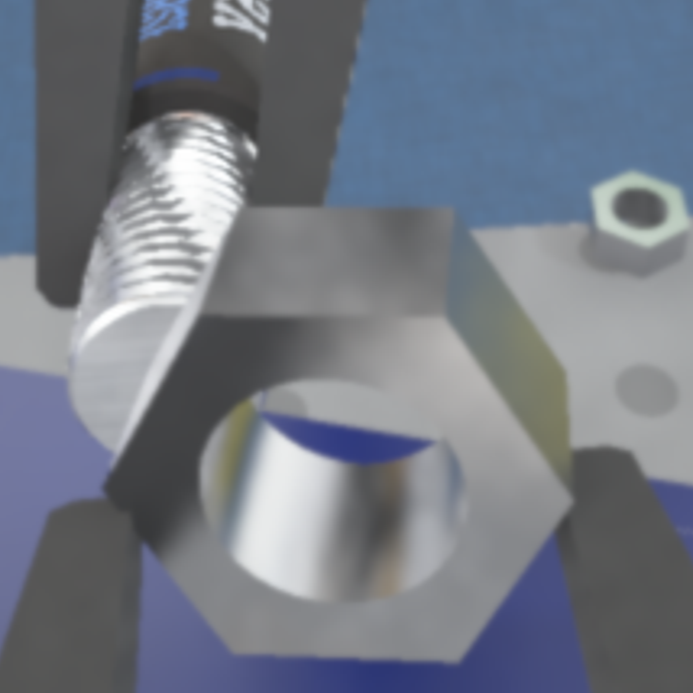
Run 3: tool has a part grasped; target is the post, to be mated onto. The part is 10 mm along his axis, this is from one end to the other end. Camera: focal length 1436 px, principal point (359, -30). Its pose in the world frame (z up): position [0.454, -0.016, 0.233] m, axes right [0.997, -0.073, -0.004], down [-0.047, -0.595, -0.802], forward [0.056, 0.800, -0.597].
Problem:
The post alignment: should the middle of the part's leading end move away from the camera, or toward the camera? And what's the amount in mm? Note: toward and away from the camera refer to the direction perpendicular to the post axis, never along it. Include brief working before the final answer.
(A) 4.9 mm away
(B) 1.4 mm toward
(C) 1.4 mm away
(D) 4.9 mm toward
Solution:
Leading end at (356, 365), post at (167, 386)
Gap along the axis ≈ 5.7 mm
Pushed straight on, it lands at (349, 308)
Its miss has a component of 73.8 px toward the camera
Scale that way ≈ 15.18 px/mm
Offset = 73.8 / 15.18 = 4.9 mm
Answer: A

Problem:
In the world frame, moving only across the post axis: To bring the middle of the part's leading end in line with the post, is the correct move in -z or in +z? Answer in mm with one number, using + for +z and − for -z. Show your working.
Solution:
Move right ≈ -10.4 mm, along [1.00, -0.01, -0.04]
Move away from the camera ≈ 4.9 mm, along [-0.05, -0.32, -0.95]
z: -10.4 × -0.04 + 4.9 × -0.95 = -4.2 mm
Answer: -4.2

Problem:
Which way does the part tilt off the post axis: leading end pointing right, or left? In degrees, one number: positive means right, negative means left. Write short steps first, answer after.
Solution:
Leading end at (356, 365)
10 mm back along its center line: (333, 491)
If it were straight, that would be at (370, 488)
The difference has a component of 36.7 px left
At about 21.41 px/mm, that's 36.7 / 21.41 = 1.7 mm
Its rear end leans asin(1.7 / 10) = 10° that way, so its leading end points right
Answer: 10

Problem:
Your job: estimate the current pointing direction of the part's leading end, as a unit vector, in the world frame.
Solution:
[0.17, 0.94, -0.30]

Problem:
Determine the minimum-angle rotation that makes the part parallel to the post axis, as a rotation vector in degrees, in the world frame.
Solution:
[-1, 3, 9]

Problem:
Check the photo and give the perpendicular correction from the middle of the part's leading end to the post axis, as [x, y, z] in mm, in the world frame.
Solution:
[-10.6, -1.4, -4.1]

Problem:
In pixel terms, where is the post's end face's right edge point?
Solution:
(267, 384)

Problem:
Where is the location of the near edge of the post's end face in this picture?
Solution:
(165, 298)

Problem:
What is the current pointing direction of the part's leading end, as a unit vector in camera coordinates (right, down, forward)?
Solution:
[0.10, -0.33, 0.94]
